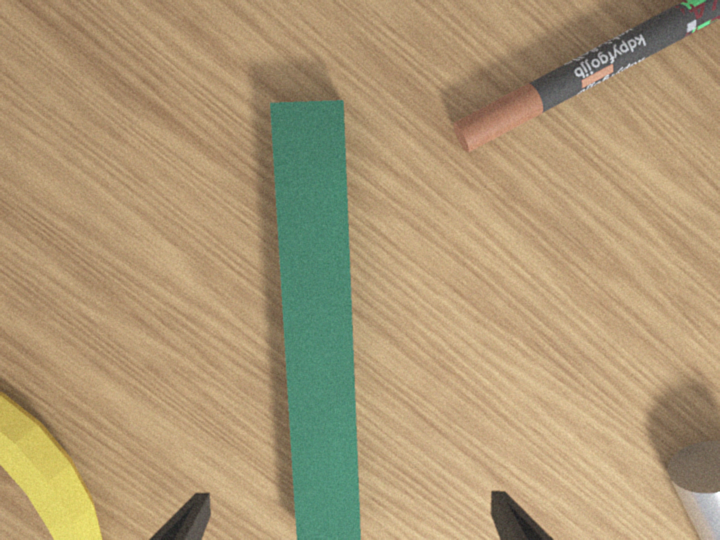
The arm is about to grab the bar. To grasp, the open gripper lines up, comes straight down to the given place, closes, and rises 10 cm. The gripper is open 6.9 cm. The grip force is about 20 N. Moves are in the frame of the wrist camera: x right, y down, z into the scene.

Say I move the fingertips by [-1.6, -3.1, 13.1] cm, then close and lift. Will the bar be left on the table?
Yes
